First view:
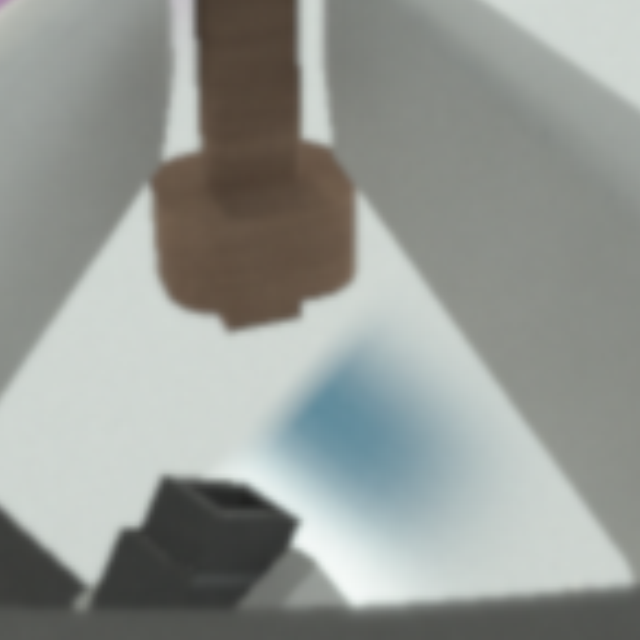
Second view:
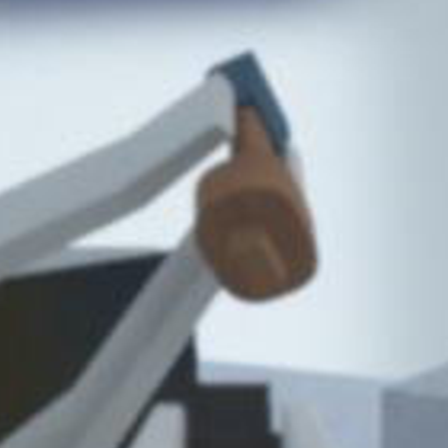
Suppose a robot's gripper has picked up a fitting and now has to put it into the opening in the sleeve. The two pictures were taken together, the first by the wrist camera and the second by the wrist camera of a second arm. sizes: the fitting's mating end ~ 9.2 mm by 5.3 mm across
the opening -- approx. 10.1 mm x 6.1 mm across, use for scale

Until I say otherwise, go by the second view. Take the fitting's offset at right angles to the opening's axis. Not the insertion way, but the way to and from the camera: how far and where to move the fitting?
3.6 mm closer to the camera
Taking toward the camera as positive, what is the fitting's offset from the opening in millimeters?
-3.6 mm
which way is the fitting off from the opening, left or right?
right
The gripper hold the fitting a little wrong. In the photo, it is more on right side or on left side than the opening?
Right side
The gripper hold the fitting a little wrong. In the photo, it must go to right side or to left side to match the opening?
Left side
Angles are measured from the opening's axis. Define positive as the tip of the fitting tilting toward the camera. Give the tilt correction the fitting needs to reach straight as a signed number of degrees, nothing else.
-32.4
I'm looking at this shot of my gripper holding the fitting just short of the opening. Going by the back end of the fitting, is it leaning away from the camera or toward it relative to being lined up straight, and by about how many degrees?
Away from the camera, 32.4°
